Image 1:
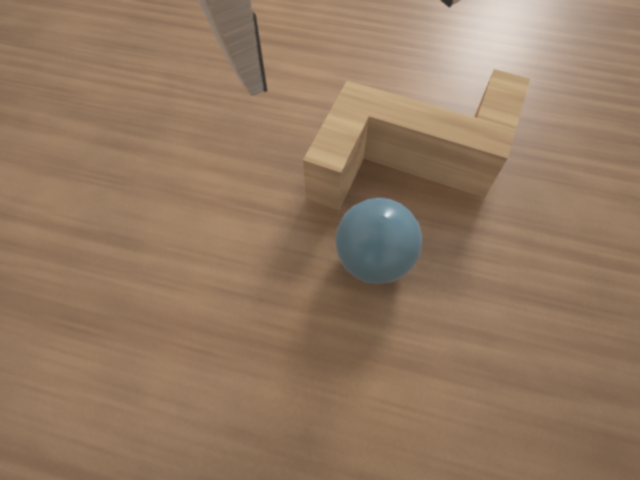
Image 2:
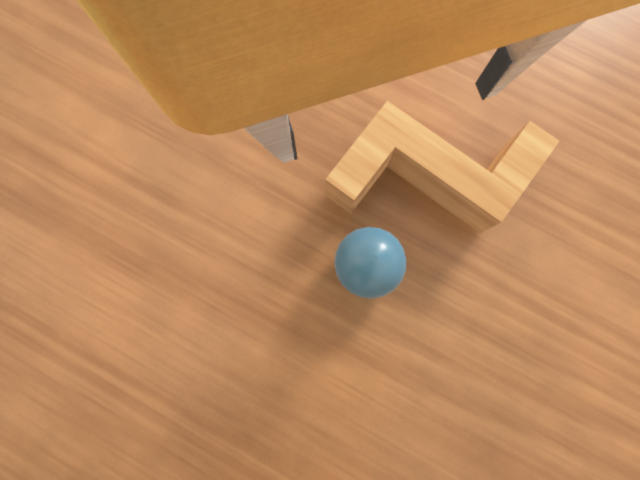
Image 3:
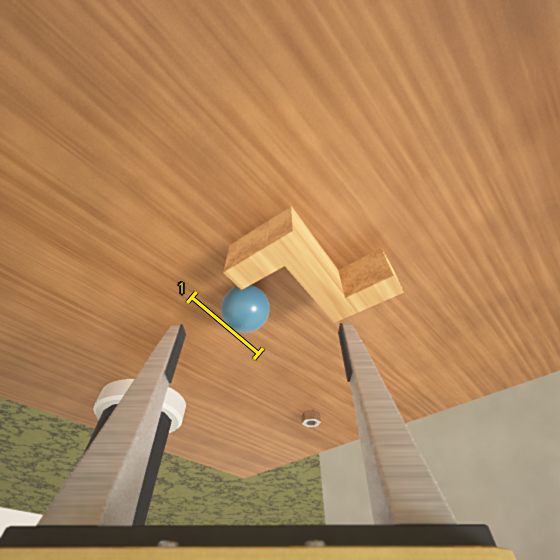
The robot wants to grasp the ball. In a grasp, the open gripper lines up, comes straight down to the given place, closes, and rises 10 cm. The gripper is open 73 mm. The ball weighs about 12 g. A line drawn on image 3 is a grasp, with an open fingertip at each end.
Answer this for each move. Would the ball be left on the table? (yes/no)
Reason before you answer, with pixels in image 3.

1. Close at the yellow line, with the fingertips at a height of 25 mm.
Open fingertips: (191, 297) and (258, 353)
Way in: clear.
The fingers overlap it by 3 mm from their tips.
They only catch its edge, so the first finger pushes it aside.
Answer: yes
